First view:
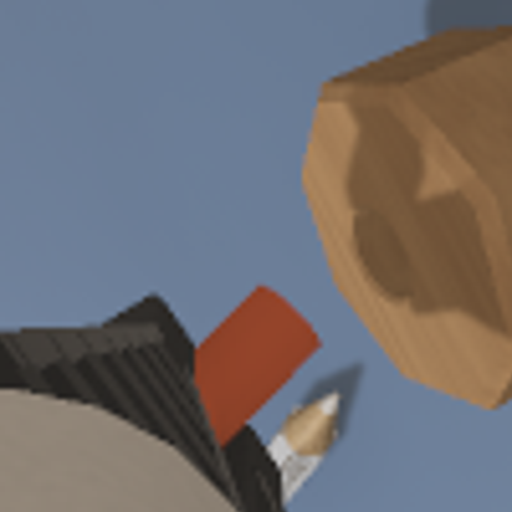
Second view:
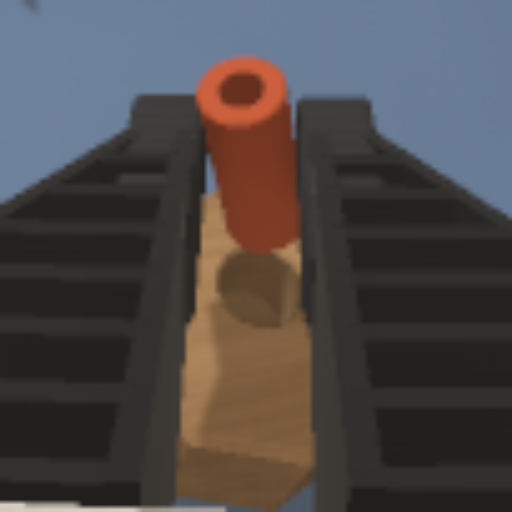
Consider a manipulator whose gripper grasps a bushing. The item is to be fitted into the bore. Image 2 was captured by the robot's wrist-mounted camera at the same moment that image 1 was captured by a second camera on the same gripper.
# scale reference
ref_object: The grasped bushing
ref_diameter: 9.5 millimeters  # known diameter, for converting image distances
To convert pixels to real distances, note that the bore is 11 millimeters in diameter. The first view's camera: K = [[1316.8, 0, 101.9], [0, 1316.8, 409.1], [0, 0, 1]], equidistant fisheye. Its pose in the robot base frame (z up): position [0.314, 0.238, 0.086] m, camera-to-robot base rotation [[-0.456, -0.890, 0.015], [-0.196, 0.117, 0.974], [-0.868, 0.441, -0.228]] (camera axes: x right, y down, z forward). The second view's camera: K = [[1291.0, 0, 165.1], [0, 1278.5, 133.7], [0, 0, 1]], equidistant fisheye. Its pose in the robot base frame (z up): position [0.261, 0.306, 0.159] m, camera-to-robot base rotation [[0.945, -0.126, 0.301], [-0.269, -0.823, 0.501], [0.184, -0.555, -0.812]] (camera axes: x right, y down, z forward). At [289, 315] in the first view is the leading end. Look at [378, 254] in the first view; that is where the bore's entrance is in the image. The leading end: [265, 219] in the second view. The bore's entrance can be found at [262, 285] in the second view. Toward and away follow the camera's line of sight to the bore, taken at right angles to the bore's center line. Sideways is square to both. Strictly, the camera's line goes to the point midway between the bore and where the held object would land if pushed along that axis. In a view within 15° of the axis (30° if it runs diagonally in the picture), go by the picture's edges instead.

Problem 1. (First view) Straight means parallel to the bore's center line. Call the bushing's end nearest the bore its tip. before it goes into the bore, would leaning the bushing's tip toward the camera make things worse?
yes
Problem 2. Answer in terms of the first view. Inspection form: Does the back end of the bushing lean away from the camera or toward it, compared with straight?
The back end leans 9° away from the camera.
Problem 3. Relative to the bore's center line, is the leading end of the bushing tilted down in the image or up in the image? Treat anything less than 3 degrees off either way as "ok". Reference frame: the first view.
up
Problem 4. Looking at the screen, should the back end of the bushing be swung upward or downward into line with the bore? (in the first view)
upward
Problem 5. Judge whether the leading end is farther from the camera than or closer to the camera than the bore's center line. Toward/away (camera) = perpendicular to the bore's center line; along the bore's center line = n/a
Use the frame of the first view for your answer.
farther
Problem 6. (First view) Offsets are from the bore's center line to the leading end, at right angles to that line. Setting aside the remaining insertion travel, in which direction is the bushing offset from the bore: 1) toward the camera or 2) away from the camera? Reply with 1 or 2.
2
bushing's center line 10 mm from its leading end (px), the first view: [225, 381]
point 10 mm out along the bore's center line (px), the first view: [304, 292]
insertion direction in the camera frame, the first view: [0.87, -0.44, 0.23]
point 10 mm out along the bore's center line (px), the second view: [282, 247]
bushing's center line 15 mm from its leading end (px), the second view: [251, 143]
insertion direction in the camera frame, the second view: [-0.18, 0.55, 0.81]
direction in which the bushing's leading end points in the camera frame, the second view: [0.16, 0.61, 0.77]
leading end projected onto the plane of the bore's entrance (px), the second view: [243, 263]
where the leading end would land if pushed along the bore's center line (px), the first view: [372, 273]
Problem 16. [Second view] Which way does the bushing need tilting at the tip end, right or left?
Left
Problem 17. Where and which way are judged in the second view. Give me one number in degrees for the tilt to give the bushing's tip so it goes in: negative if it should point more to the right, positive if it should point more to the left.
+20°
